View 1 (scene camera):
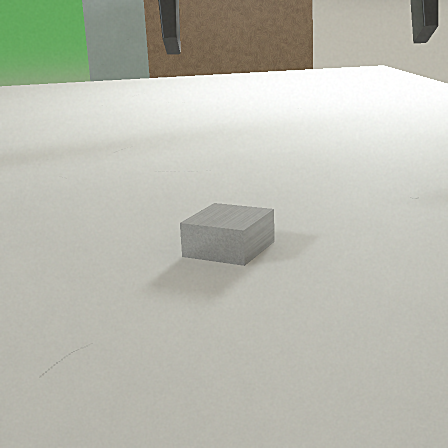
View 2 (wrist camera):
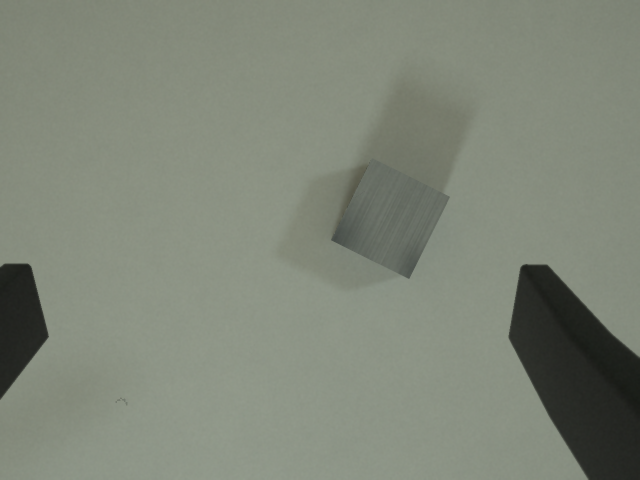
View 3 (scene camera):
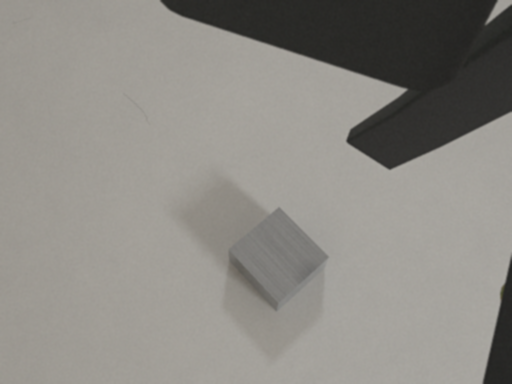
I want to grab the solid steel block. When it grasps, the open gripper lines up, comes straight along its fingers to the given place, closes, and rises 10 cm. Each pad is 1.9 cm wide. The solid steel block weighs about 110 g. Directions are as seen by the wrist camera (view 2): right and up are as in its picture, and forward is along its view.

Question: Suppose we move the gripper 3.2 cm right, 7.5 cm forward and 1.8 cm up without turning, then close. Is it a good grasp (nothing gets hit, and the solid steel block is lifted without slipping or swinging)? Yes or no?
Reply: Yes

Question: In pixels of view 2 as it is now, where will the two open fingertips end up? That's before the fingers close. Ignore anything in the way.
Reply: (239, 227) and (530, 228)

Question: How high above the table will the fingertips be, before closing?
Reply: 1.0 cm

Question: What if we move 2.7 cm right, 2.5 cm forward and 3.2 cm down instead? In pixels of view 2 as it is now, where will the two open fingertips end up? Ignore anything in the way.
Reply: (194, 415) and (586, 417)

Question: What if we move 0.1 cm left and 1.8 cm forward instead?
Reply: (73, 294) and (485, 295)
